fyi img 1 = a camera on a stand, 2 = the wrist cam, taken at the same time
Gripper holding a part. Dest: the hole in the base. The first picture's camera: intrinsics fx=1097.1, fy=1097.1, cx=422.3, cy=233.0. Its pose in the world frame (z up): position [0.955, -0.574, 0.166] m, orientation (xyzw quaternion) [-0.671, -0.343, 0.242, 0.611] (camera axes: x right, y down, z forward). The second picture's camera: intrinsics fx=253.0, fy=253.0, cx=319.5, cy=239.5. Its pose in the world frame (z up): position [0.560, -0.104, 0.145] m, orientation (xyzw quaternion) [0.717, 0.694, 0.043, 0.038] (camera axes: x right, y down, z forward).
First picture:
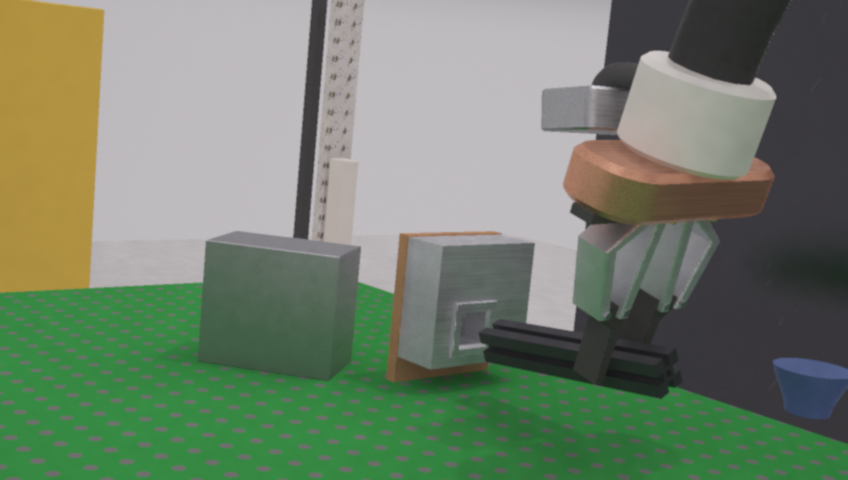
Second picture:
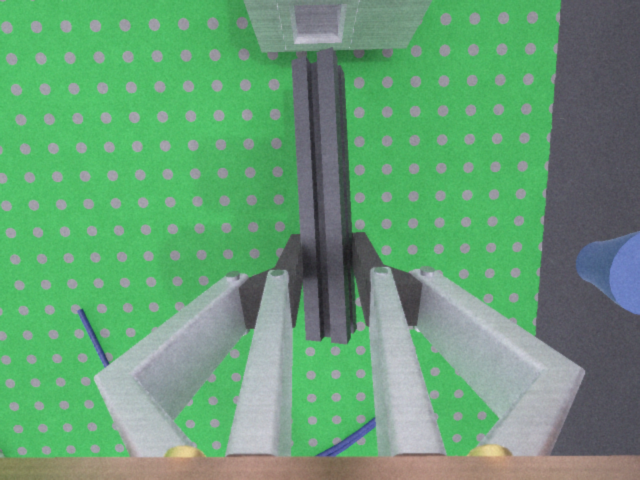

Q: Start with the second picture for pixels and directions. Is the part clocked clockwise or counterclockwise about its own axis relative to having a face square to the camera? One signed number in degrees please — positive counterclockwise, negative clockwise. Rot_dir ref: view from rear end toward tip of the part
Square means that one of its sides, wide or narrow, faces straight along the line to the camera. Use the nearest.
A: 19
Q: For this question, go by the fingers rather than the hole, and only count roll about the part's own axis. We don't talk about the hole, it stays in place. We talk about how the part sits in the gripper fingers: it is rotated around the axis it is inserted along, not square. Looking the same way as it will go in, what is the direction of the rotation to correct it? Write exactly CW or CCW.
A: CW
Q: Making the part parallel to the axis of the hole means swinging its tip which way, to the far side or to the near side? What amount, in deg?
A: Near side, 6 degrees
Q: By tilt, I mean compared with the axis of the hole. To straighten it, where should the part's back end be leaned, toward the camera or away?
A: It should be leaned away from the camera.
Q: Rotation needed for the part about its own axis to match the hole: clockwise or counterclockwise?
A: Clockwise
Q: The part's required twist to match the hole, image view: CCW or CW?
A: CW
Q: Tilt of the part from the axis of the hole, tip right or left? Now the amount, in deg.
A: Left, 1 degree
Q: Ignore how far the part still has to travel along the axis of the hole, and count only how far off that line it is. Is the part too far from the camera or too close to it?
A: Too far from the camera, by 3 mm.
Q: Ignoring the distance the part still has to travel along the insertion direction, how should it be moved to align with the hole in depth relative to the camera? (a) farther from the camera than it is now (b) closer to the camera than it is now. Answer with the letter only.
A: b
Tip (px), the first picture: [492, 340]
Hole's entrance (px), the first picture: [475, 329]
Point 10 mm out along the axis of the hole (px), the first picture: [486, 332]
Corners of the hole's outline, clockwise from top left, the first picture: [464, 314], [488, 312], [485, 343], [461, 346]
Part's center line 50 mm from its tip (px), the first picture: [554, 351]
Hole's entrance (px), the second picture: [318, 25]
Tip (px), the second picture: [319, 67]
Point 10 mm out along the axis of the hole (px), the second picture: [318, 49]
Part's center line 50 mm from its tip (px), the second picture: [324, 170]
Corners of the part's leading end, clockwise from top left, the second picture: [291, 60], [332, 46], [344, 73], [308, 84]
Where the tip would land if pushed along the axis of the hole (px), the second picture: [318, 30]
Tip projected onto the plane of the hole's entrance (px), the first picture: [474, 333]
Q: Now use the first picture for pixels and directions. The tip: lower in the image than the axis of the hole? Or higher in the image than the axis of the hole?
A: Lower
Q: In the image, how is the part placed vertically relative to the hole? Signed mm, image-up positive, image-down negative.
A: -3 mm
